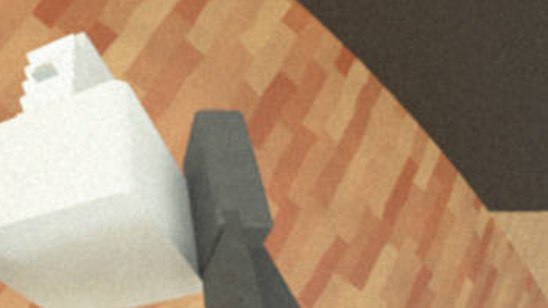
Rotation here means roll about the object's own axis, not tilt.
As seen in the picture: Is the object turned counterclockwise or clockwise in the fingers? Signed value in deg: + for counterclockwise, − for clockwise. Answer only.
28

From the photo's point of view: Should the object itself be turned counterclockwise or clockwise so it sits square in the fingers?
clockwise

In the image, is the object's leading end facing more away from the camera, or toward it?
away
